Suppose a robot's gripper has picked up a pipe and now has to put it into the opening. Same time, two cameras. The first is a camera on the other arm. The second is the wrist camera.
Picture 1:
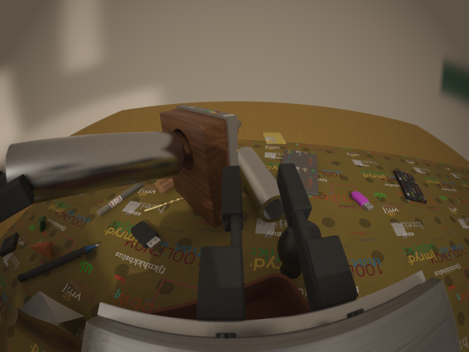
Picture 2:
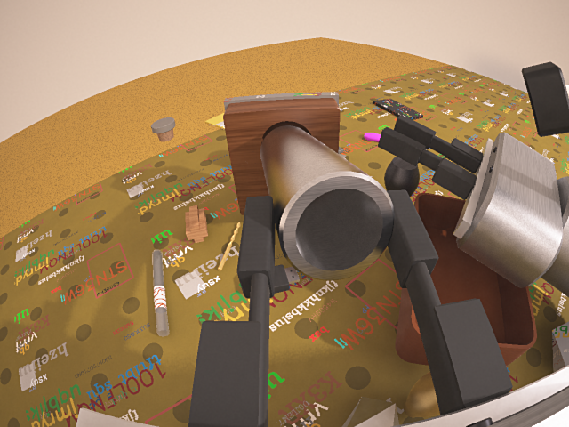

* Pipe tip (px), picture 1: [170, 154]
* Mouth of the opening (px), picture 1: [182, 150]
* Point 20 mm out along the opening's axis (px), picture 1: [161, 157]
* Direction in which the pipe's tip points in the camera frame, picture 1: [0.63, -0.14, 0.76]
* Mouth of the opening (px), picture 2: [287, 144]
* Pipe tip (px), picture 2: [287, 152]
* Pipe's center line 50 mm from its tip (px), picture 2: [299, 170]
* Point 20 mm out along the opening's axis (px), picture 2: [287, 158]
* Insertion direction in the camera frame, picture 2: [-0.02, -0.65, 0.76]
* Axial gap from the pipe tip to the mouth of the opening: 11.2 mm
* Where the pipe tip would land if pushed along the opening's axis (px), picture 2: [287, 144]
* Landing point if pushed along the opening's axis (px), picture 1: [182, 150]

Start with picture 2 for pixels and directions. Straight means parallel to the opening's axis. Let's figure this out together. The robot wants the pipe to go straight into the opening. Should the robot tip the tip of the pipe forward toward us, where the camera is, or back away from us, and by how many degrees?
Forward toward us, 18 degrees.

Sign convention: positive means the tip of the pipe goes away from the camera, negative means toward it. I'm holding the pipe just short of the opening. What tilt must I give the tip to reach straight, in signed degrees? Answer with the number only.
-18

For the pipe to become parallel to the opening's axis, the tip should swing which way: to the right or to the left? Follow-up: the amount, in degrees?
Right, 7°

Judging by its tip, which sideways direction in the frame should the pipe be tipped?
Right

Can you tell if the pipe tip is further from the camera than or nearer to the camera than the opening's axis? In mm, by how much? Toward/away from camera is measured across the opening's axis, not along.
0.0 mm
